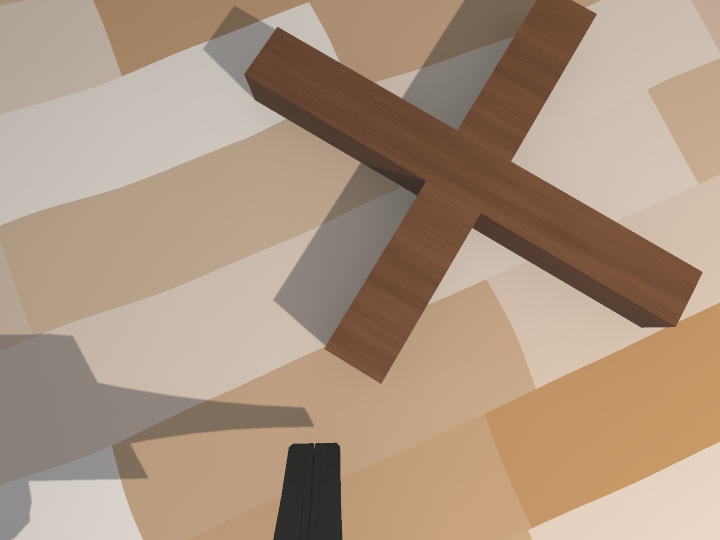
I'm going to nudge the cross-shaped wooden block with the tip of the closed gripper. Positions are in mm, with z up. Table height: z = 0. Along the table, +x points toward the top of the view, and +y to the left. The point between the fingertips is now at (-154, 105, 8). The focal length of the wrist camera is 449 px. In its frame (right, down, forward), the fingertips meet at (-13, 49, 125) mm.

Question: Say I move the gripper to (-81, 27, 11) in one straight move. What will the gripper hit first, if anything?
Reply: The cross-shaped wooden block
